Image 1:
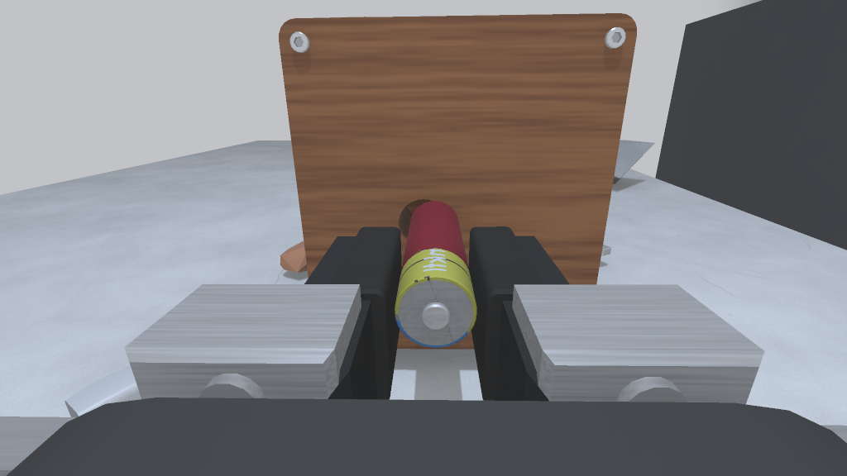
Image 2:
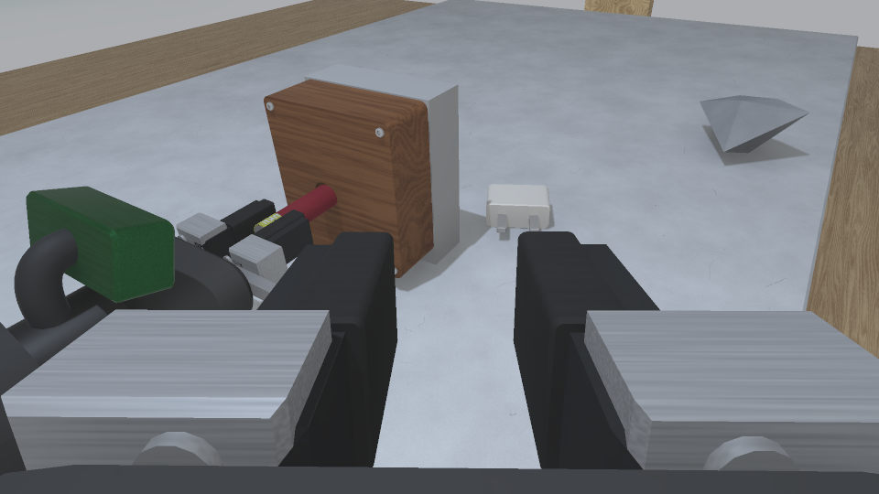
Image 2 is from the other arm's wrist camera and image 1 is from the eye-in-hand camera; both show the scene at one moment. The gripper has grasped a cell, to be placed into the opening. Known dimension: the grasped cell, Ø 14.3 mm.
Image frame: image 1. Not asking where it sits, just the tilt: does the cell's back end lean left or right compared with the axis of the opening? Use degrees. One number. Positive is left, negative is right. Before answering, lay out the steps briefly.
Tip at [434, 224]
50 mm back along its center line: [435, 314]
If it were straight, that would be at [436, 312]
The difference has a component of 0.5 px left
At about 5.82 px/mm, that's 0.5 / 5.82 = 0.1 mm
Its back end leans asin(0.1 / 50) = 0° that way
=> 0

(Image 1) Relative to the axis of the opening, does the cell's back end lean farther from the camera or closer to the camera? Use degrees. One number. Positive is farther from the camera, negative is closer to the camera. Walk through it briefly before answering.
If it were straight, the cell would be seen about 18° from end-on
It's seen about 18° from end-on
Its back end leans 18 - 18 = 0°
=> 0

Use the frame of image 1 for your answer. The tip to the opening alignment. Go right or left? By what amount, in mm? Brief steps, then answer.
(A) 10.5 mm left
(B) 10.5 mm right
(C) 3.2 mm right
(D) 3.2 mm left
Tip at [434, 224], opening at [423, 223]
Gap along the axis ≈ 0.2 mm
Pushed straight in, it lands at [434, 223]
Its miss has a component of 10.9 px right
Scale that way ≈ 3.38 px/mm
Offset = 10.9 / 3.38 = 3.2 mm
=> D
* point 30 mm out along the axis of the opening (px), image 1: [420, 264]
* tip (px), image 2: [328, 195]
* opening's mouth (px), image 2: [324, 193]
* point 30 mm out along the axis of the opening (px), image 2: [287, 216]
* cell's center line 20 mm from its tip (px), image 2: [304, 210]
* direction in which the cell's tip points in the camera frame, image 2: [0.54, -0.50, 0.67]
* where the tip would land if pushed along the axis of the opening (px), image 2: [328, 195]

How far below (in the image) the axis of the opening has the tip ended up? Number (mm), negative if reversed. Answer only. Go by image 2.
2.0

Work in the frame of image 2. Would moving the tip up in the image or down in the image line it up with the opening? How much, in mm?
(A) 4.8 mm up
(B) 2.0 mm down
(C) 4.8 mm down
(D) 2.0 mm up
D

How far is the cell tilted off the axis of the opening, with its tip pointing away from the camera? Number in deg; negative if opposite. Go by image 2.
0

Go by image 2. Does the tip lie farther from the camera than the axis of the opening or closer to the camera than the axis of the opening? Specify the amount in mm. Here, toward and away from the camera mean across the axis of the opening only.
closer, 2.6 mm

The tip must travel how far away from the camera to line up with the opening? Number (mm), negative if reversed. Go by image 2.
2.6
